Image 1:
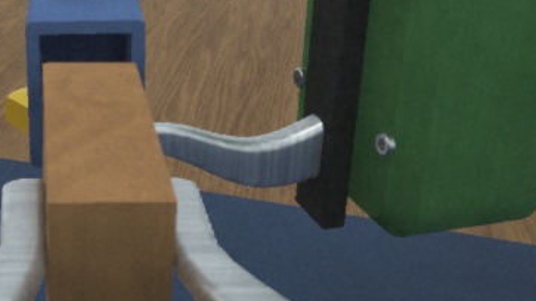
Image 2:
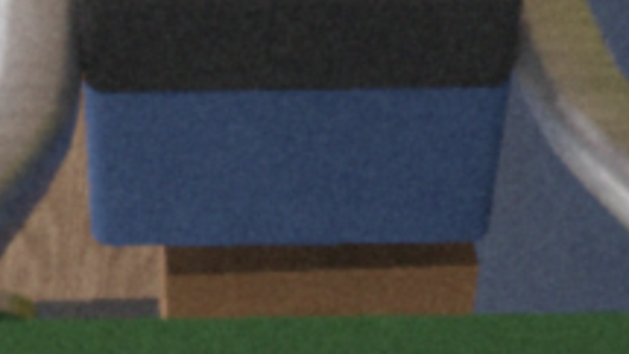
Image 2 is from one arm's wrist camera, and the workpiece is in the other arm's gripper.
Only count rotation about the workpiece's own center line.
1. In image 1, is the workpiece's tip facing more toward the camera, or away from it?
away
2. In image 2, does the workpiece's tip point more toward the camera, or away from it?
toward
